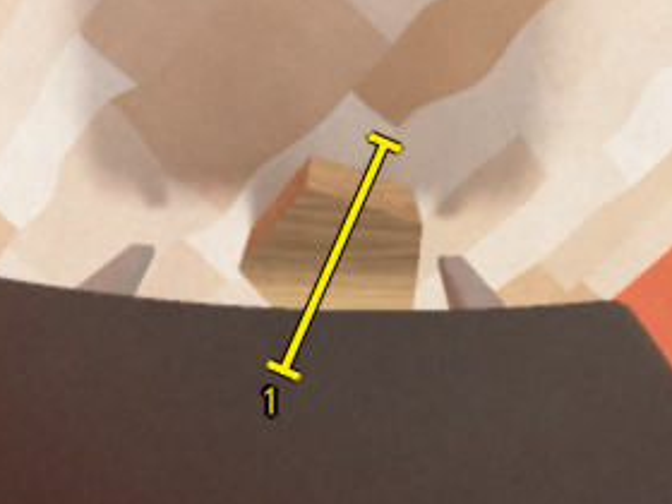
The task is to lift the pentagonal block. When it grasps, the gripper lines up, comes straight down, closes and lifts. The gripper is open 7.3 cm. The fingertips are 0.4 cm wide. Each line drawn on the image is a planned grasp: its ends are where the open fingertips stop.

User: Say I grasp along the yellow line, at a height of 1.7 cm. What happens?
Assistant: It's held firmly, and lifts cleanly.
